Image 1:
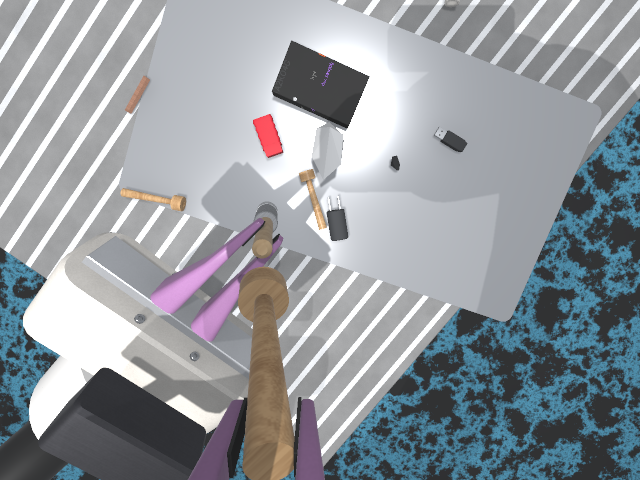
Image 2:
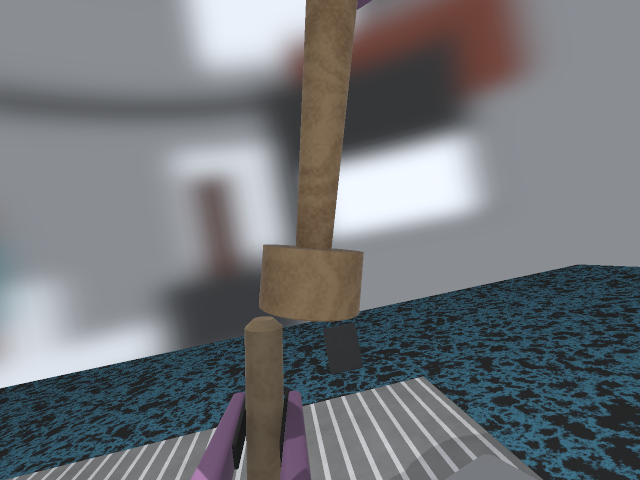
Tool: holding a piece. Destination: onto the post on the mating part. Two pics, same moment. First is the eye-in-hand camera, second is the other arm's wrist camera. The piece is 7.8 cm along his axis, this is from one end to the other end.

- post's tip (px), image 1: [262, 250]
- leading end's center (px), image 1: [263, 287]
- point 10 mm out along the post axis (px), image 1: [261, 257]
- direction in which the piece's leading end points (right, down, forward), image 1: [-0.18, -0.33, 0.93]
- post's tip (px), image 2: [263, 318]
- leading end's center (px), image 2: [309, 308]
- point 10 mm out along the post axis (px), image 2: [262, 275]
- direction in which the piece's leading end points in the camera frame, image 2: [-0.07, 1.00, 0.01]
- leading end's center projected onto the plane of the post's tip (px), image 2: [309, 329]
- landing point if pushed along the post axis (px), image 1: [263, 284]

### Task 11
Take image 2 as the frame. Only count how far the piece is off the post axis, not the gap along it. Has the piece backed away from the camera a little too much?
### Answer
No

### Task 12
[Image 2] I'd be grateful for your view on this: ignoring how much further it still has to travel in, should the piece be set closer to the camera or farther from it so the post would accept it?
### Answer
farther

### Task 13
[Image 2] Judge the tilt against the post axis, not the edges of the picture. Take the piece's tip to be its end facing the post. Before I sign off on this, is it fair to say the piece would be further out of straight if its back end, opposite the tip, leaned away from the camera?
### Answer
No

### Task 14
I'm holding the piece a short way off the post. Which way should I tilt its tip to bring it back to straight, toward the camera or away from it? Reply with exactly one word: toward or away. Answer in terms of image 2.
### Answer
toward

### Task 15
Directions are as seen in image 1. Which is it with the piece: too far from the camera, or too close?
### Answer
Too far from the camera, 15.3 mm.

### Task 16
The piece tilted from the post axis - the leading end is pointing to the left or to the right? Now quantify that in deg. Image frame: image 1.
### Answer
left, 3.4 degrees

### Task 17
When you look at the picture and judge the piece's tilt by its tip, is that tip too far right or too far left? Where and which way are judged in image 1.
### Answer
The tip is too far left.

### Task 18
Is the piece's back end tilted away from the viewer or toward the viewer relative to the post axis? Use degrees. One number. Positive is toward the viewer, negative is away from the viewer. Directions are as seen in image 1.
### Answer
-4.3

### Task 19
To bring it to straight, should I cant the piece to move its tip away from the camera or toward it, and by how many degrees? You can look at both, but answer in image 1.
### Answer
Tip away from the camera, 4.3°
